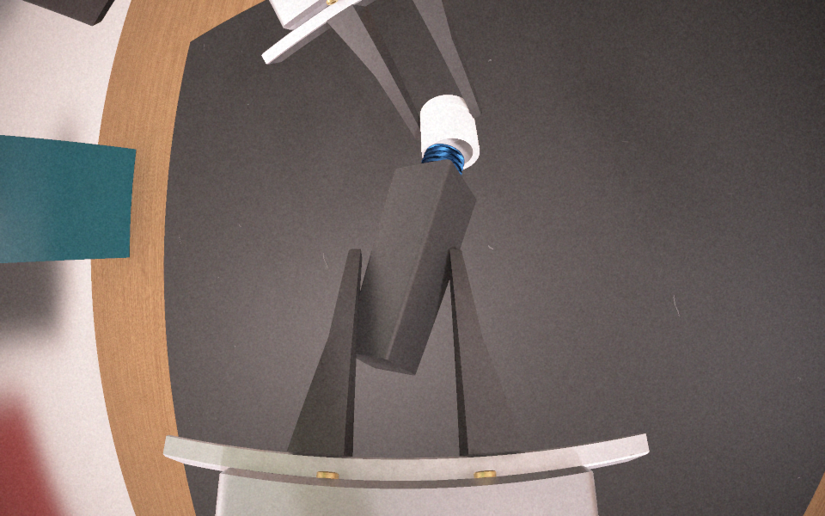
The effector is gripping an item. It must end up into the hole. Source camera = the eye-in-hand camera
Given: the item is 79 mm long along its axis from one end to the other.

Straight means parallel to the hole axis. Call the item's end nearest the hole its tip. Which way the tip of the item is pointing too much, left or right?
It points too much to the right.
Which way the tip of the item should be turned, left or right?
It should be turned to the left.
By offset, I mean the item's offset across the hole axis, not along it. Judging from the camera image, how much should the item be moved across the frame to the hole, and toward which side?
2 mm toward the right
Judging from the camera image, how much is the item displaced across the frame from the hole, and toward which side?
2 mm toward the left
